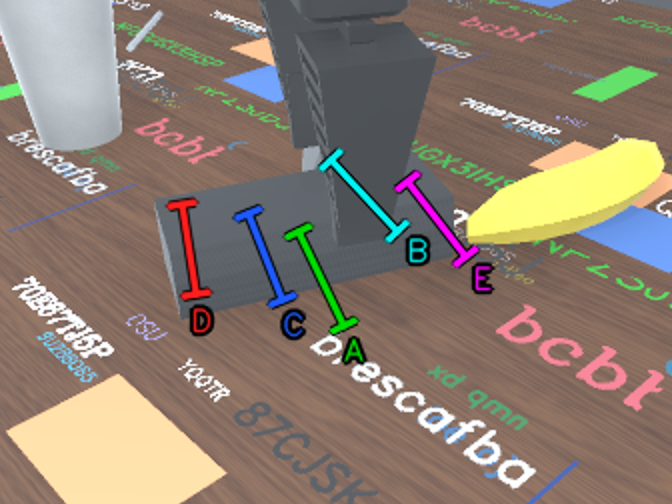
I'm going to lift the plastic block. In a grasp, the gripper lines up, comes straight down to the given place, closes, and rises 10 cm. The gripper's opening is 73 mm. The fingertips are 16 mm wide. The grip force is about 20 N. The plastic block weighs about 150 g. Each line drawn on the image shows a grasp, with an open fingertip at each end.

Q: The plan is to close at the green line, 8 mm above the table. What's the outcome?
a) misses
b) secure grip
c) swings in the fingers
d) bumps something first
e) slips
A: d
